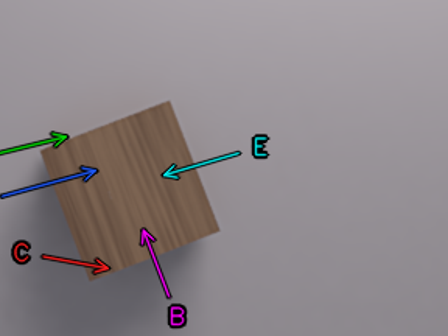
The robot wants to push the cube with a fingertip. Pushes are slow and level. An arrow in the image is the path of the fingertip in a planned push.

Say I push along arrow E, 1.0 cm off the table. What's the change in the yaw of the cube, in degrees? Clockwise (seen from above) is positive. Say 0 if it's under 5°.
0

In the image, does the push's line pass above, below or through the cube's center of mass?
Through it

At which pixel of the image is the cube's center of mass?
(128, 187)

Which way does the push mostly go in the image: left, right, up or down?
left

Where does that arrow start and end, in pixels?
From (239, 153) to (164, 175)
